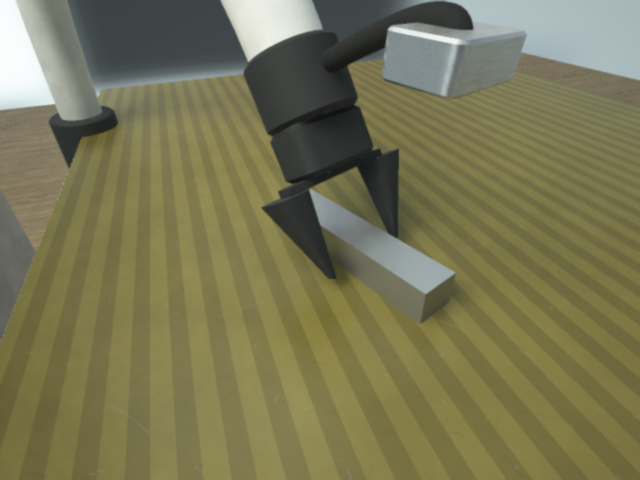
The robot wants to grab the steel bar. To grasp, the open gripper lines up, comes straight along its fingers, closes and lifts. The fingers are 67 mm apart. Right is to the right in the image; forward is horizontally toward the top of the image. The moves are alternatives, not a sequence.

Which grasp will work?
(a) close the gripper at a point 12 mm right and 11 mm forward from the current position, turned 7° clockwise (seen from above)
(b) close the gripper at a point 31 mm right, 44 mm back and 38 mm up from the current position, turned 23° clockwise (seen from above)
(a)

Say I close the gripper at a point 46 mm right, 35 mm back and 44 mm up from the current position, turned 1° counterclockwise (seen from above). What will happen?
The fingers miss it, and close on air.

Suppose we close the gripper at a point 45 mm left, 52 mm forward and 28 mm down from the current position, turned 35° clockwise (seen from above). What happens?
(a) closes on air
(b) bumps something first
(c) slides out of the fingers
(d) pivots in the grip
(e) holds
b

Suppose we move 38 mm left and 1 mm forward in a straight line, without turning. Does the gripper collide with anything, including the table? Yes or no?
Yes

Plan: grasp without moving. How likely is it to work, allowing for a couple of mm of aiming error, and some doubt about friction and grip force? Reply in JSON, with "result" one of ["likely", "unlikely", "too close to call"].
{"result": "likely"}
